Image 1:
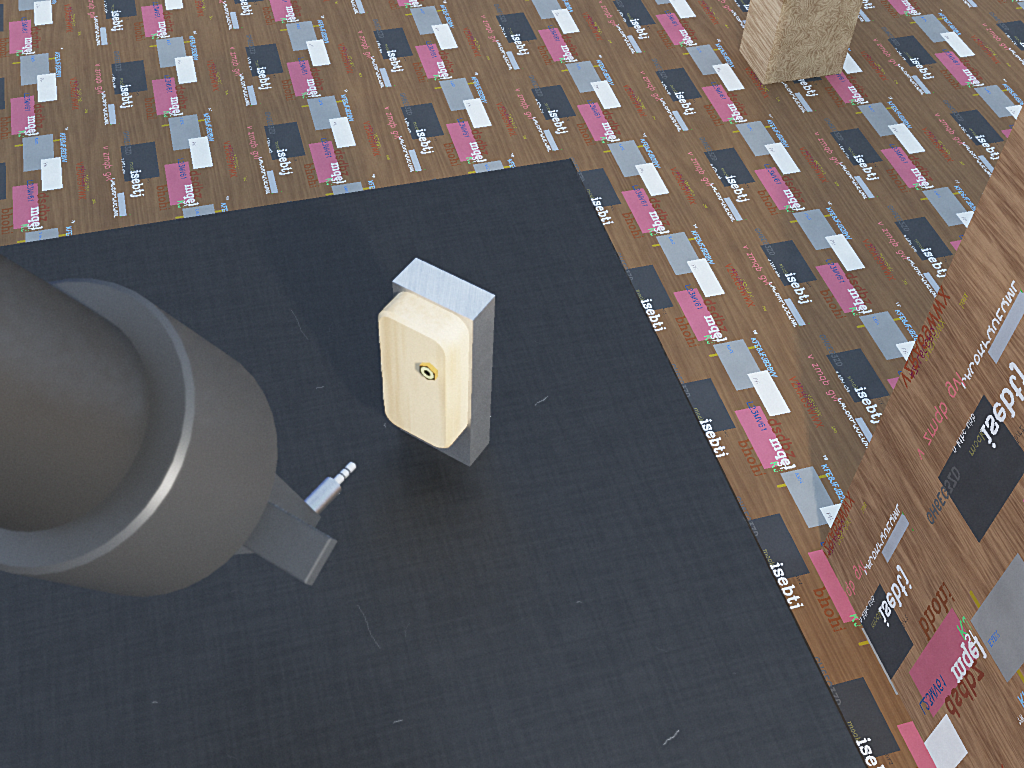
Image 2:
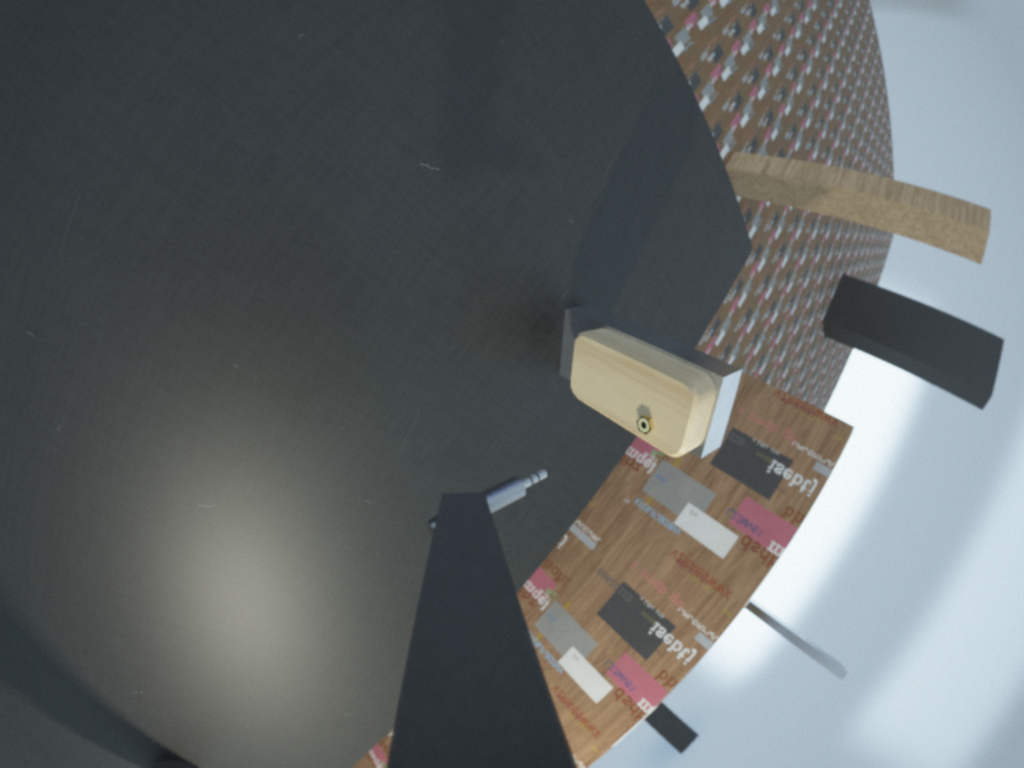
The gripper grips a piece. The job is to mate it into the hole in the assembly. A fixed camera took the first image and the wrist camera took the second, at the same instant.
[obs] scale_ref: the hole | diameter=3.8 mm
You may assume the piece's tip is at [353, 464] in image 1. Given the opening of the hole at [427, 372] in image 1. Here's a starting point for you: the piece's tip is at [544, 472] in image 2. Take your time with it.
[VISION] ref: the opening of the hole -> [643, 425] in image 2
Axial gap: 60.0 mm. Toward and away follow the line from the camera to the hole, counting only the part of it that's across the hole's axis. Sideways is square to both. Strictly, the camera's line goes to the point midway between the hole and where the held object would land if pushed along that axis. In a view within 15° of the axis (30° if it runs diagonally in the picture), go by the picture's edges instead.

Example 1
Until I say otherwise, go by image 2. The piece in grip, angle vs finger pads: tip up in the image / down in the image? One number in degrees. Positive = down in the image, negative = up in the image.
0
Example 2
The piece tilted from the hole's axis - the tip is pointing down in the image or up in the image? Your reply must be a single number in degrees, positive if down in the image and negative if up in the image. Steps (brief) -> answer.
Tip at [544, 472]
50 mm back along its center line: [438, 525]
If it were straight, that would be at [431, 516]
The difference has a component of 10.7 px down in the image
At about 2.86 px/mm, that's 10.7 / 2.86 = 3.7 mm
Its rear end leans asin(3.7 / 50) = 4° that way, so its tip points up in the image
=> -4
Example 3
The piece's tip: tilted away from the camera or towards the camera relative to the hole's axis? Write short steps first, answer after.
If it were straight, the piece would be seen about 59° from end-on
It's seen about 55° from end-on
Its rear end leans 59 - 55 = 4° towards the camera, so its tip points away from the camera
=> away
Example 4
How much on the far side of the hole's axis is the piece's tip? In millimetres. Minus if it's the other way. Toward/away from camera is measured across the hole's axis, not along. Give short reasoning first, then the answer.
Image 2: tip at [544, 472], hole at [643, 425]
Image 1: tip at [353, 464], hole at [427, 372]
Let g be the gap along the axis, d the offset away from image 2's camera, and s the offset downward in image 2
s ≈ 2.3 mm
In image 2 it looks 43.3 mm out along the axis: 0.7 g + 0.72 d - 0.01 s = 43.3
In image 1 it looks 2.7 mm across the axis (right is positive): 0.95 d + 0.32 s = 2.7
Solving: g = 59.8 mm, d = 2.1 mm
=> 2.1
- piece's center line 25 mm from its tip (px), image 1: [316, 502]
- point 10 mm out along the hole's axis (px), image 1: [414, 386]
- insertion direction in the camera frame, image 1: [0.53, -0.64, 0.56]
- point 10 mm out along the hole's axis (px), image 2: [630, 431]
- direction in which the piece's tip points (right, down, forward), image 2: [0.77, -0.26, 0.58]
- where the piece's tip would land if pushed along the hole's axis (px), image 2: [642, 430]
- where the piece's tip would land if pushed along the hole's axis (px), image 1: [432, 375]
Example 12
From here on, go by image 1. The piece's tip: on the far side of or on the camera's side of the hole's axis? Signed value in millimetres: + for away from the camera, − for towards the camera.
-1.5
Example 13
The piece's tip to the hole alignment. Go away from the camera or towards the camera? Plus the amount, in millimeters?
away, 1.5 mm
